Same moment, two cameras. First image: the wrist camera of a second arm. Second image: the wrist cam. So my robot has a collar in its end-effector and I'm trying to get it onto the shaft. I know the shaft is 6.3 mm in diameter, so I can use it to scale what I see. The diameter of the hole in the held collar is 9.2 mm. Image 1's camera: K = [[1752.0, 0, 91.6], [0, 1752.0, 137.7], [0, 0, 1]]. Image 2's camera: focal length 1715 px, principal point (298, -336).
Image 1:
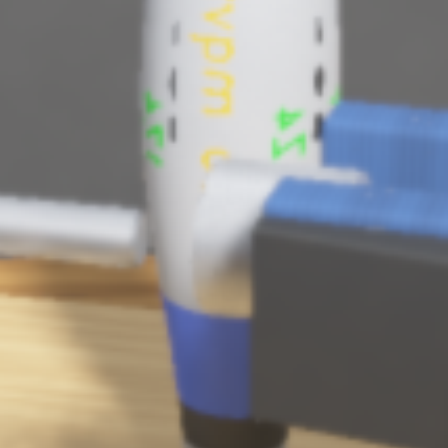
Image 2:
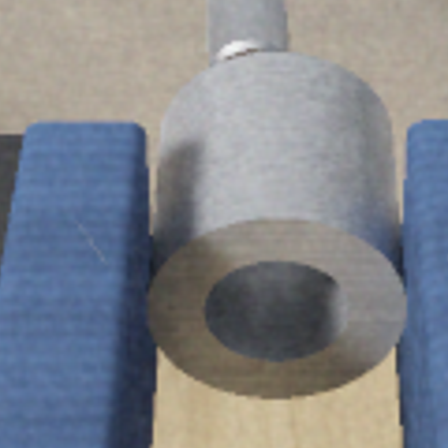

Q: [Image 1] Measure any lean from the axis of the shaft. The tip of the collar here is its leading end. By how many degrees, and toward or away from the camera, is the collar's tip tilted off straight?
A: 3 degrees, away from the camera.
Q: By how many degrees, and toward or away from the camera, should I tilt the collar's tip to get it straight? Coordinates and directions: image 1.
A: 3 degrees, toward the camera.
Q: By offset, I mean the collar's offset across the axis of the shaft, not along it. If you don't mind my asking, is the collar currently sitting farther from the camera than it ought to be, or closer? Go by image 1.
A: farther
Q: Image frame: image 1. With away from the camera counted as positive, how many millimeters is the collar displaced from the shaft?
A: 1.0 mm
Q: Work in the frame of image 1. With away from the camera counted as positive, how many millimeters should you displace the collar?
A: -1.0 mm
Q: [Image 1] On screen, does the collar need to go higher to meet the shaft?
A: No
